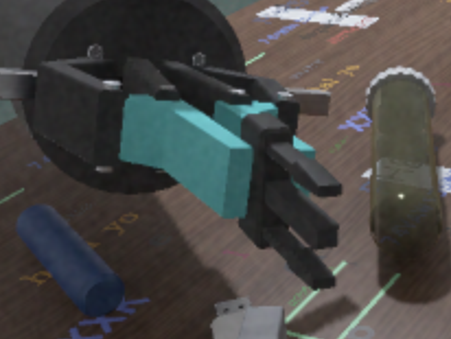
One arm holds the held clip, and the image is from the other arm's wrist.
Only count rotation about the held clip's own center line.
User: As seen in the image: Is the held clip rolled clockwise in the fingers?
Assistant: No

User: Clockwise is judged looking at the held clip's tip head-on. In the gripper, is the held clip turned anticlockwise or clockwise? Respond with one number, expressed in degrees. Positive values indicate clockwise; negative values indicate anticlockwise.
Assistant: -6

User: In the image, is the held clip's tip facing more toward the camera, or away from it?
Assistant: Toward

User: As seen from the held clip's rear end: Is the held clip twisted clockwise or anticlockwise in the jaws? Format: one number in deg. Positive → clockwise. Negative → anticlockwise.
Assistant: 6

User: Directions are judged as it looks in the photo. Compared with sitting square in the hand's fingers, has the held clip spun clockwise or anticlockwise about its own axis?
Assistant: Anticlockwise
